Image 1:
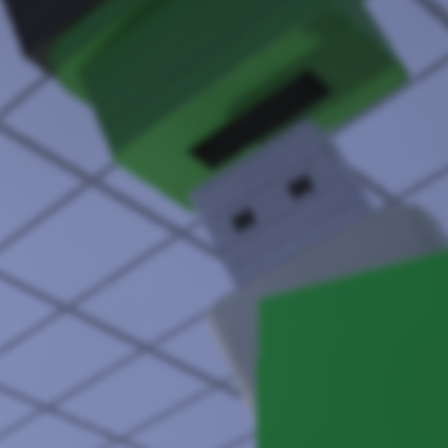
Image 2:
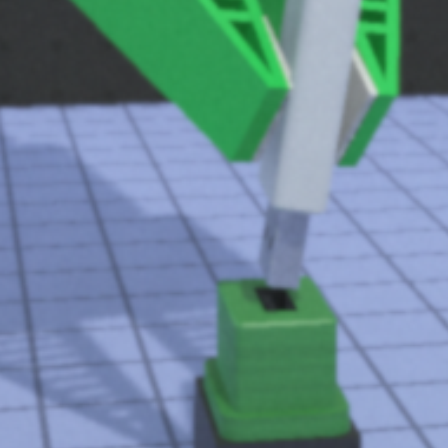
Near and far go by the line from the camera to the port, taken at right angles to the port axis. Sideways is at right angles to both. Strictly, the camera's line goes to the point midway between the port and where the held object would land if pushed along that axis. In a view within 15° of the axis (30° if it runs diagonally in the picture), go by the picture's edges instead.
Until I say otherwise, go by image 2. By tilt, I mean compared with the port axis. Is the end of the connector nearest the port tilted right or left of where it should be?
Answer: left
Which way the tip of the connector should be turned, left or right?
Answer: It should be turned to the right.
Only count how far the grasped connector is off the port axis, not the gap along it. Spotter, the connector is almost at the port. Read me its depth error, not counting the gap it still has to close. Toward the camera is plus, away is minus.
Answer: +1.7 mm
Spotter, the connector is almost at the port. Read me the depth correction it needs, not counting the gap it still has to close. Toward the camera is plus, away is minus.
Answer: -1.7 mm
